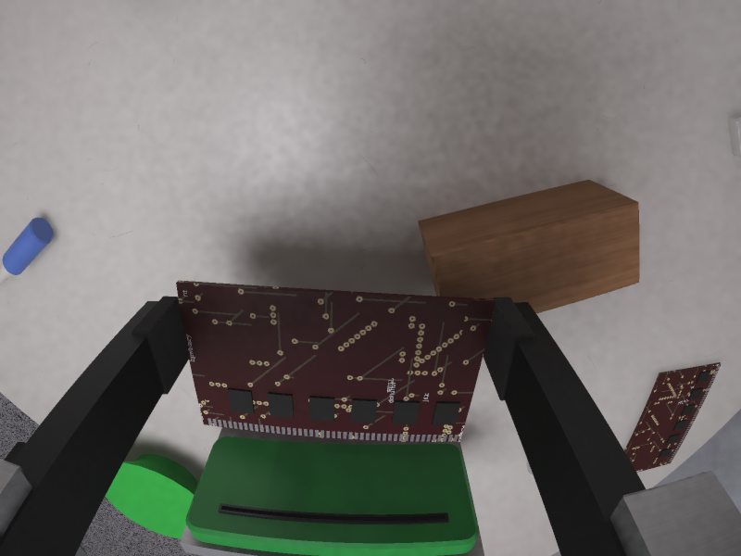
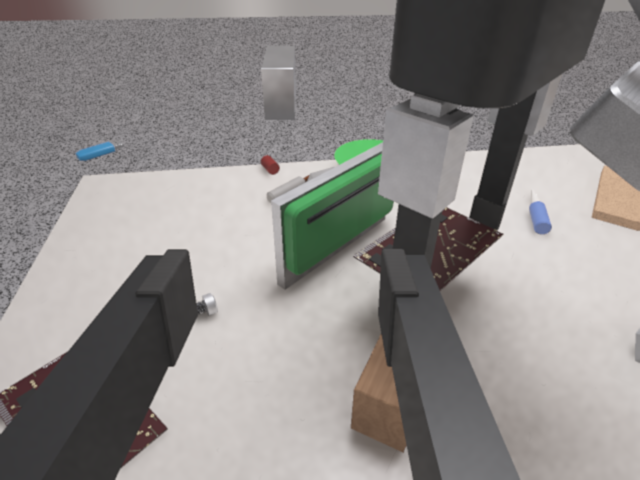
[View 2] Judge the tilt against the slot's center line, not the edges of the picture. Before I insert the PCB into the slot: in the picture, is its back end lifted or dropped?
Dropped
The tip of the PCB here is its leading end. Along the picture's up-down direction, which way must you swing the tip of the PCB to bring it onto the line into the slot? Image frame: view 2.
Downward
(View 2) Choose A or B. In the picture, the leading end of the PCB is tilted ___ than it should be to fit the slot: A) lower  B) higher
B
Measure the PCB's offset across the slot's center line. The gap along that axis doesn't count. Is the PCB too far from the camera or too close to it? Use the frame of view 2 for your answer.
Too far from the camera, by 4.3 mm.
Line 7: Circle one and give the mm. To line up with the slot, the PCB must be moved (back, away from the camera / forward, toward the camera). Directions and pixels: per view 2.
Forward, toward the camera, 4.3 mm
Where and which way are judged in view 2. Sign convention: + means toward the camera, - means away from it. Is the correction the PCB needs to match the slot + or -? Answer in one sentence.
The correction is +.
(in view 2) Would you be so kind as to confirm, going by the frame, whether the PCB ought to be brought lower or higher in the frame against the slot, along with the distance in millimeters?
Higher, 6.6 mm
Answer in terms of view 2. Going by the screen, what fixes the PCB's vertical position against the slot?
Bring it higher
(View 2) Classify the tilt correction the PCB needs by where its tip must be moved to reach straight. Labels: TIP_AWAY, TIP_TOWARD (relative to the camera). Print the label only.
TIP_TOWARD
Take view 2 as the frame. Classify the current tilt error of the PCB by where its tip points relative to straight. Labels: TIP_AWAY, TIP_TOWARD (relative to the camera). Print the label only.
TIP_AWAY
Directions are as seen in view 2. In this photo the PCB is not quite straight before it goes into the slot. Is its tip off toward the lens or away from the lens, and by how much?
Away from the lens, 2°
